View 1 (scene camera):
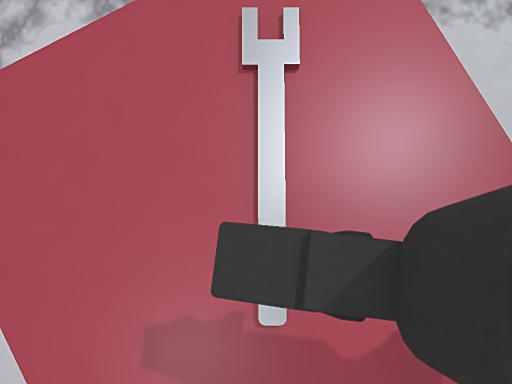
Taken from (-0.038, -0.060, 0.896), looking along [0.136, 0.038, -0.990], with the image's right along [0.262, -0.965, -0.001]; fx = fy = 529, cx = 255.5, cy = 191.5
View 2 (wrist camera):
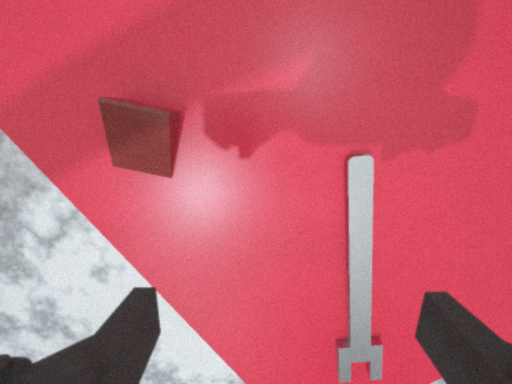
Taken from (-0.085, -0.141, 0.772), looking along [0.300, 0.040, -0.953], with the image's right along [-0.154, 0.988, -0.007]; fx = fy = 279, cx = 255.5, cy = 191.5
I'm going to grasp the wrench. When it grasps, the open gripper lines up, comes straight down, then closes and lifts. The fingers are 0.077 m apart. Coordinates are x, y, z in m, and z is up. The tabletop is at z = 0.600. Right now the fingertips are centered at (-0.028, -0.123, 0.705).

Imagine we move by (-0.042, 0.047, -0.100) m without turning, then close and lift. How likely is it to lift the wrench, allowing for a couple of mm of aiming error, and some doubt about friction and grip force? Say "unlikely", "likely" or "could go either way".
could go either way
